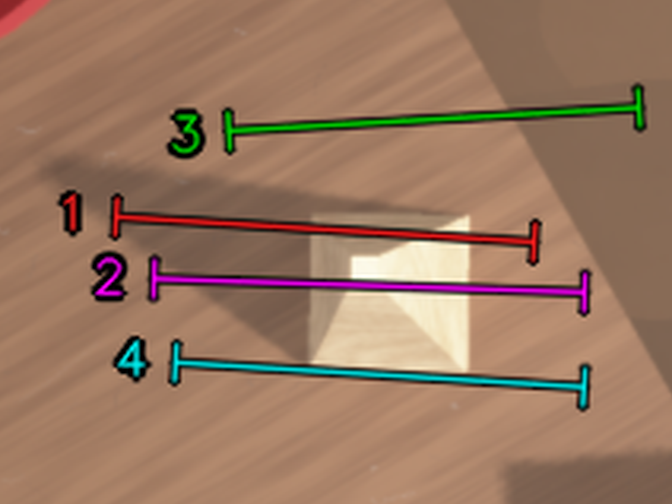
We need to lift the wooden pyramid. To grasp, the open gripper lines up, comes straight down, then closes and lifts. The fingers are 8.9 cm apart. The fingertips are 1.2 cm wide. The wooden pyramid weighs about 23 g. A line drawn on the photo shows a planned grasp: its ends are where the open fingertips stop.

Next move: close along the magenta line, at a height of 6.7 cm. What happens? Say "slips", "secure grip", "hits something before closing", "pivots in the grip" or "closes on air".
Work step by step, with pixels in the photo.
Open fingertips: (154, 278) and (584, 292)
Way in: clear.
The fingers overlap it by 0.3 cm from their tips.
Width at the pads: 0.6 cm
Once gripped, the pads press on it about 15° from head-on.
Weight: about 23 g
Center of mass: (382, 286), 0.0 cm horizontally from the middle of where it's gripped
The pads can hold that.
Answer: secure grip
